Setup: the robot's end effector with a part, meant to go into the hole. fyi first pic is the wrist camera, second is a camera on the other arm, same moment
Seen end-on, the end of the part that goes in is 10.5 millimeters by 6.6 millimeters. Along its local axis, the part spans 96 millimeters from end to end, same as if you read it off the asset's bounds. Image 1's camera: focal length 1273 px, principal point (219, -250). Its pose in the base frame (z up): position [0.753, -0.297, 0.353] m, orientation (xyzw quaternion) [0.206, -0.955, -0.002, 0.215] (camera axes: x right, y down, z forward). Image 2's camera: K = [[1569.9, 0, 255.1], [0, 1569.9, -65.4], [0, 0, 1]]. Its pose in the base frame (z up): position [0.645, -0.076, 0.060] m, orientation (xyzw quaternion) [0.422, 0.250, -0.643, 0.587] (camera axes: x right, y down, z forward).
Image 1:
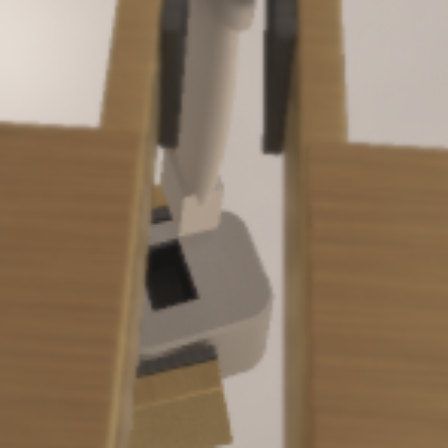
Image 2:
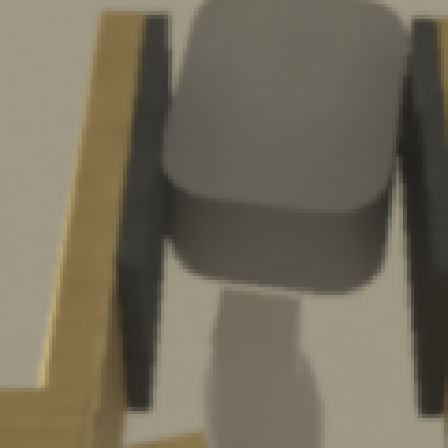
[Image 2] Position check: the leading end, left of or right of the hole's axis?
left

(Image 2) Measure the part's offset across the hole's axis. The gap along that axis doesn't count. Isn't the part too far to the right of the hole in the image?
No

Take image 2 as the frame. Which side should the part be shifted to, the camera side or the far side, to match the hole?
The camera side, 2.0 mm.

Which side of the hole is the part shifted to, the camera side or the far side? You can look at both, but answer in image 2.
The far side, 2.0 mm.

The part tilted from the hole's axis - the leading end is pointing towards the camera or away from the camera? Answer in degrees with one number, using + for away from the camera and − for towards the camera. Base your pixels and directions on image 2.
-2

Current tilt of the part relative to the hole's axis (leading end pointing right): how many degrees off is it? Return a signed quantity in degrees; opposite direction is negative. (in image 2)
0

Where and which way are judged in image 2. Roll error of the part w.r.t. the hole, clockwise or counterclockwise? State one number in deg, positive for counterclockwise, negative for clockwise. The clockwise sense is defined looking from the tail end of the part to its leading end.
-1

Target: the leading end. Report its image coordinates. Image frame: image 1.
(188, 206)

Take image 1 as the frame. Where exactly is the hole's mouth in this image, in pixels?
(166, 274)

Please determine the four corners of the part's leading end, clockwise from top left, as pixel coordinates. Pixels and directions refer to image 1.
(161, 185), (197, 177), (216, 228), (179, 236)

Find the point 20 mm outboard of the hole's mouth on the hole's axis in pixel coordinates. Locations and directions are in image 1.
(170, 205)

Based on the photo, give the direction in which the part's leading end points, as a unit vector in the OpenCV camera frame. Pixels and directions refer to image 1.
[-0.10, 0.82, 0.56]

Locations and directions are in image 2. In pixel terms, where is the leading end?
(256, 314)

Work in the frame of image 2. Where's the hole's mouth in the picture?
(295, 204)

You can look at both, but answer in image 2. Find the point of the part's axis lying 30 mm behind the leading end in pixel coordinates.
(262, 422)

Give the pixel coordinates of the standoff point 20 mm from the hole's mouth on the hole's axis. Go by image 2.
(295, 300)

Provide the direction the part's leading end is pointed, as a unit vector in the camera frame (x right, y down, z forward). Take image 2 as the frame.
[-0.03, -0.68, -0.74]

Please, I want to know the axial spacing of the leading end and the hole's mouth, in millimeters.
26.3 mm

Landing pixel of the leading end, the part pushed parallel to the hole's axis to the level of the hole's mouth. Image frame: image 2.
(252, 190)

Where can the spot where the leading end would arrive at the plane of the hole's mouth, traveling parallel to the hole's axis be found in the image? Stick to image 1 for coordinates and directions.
(180, 297)
